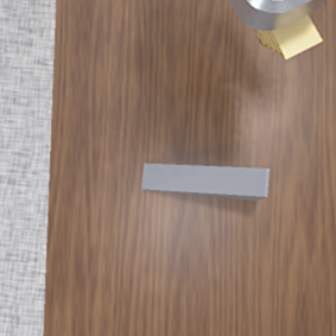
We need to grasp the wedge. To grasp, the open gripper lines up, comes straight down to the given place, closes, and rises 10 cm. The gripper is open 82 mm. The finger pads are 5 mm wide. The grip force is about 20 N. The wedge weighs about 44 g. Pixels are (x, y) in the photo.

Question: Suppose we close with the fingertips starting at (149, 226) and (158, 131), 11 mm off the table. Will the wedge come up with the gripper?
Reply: No.
